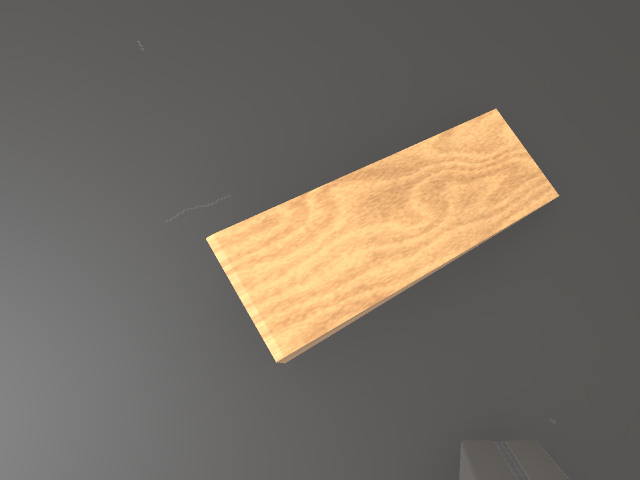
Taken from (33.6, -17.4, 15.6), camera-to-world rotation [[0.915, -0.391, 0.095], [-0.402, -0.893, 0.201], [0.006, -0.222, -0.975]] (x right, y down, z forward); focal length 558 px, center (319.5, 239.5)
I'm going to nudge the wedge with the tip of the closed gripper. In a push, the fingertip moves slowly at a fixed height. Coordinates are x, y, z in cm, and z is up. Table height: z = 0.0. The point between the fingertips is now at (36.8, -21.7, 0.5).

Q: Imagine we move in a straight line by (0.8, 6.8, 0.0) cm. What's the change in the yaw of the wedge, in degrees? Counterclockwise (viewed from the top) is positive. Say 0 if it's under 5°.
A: 36

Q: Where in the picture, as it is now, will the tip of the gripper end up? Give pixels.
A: (408, 222)

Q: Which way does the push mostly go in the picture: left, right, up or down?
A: up

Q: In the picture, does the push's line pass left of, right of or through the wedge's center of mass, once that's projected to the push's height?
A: Right of it
